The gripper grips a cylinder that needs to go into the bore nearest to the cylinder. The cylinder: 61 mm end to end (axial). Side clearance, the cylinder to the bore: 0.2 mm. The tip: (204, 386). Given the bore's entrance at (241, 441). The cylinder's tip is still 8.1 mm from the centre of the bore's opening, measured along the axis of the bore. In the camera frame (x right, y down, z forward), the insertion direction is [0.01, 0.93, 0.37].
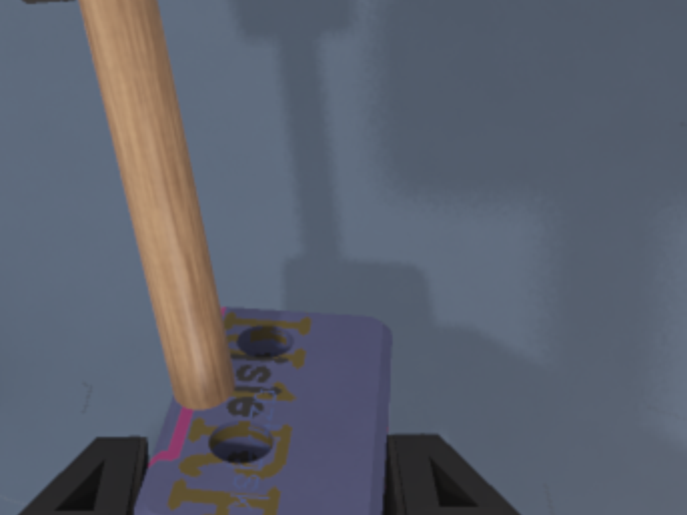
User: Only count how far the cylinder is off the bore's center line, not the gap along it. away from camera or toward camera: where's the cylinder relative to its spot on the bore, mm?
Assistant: toward camera, 1.1 mm
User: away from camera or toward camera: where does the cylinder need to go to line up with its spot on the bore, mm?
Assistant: away from camera, 1.1 mm
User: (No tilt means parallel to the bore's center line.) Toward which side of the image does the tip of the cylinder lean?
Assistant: Right
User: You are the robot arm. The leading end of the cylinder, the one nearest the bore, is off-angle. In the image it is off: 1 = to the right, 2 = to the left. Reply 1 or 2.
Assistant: 1
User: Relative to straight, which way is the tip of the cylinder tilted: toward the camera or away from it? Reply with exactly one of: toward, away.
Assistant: away
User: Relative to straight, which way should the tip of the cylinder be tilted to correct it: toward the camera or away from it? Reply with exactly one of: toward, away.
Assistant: toward
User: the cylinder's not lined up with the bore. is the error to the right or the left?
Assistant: to the left
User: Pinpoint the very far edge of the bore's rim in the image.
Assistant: (239, 420)
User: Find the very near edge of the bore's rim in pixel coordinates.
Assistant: (242, 463)
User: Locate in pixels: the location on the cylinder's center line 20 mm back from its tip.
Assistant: (169, 230)
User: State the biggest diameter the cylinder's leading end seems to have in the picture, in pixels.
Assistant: 63
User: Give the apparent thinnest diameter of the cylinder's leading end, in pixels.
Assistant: 43
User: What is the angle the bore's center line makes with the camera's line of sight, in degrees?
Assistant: 51
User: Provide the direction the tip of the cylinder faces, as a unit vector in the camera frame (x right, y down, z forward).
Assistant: [0.14, 0.87, 0.47]
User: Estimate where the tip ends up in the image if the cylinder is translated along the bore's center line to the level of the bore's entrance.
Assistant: (207, 450)
